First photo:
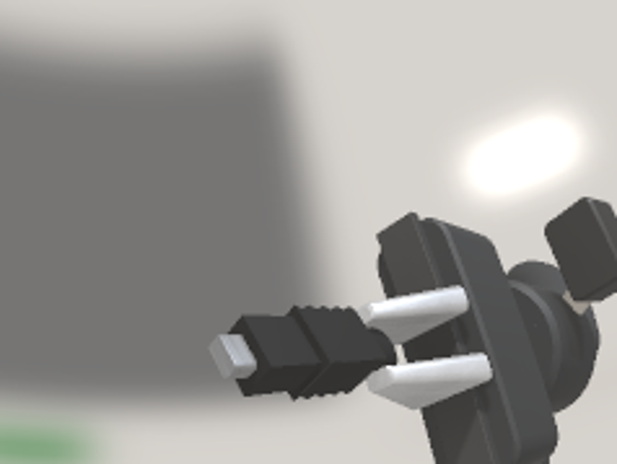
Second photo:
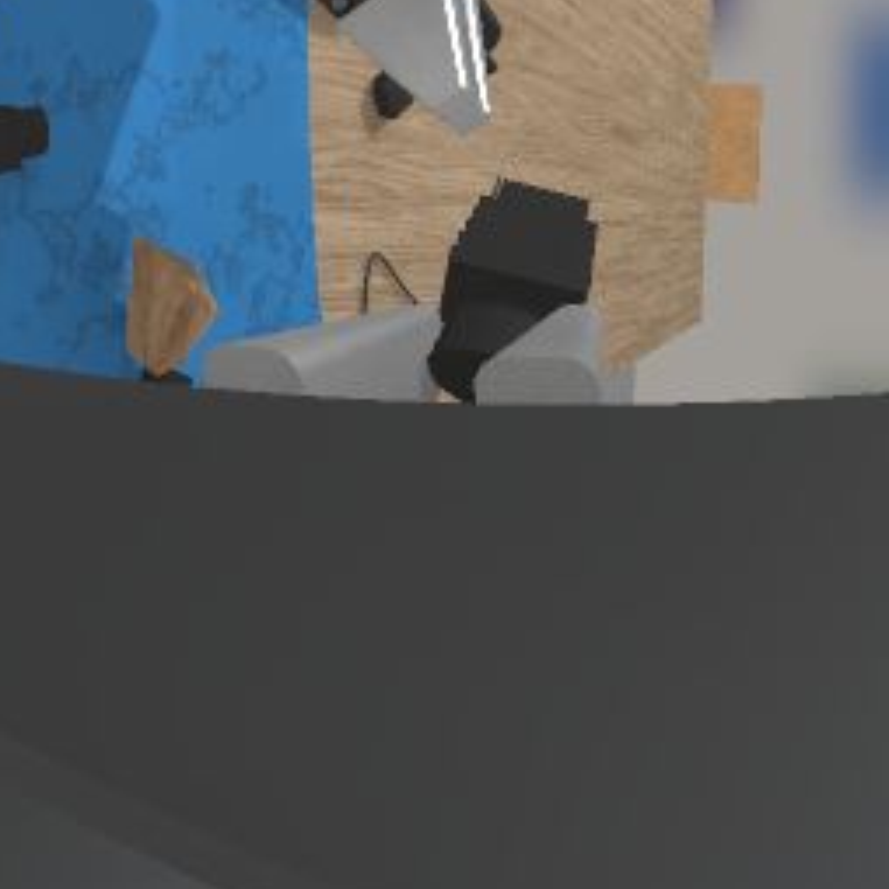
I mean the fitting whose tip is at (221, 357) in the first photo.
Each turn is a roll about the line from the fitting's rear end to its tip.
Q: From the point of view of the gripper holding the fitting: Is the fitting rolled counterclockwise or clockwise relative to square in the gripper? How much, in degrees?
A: clockwise, 17 degrees

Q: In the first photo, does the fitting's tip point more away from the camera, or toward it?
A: toward

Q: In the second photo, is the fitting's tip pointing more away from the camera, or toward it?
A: away
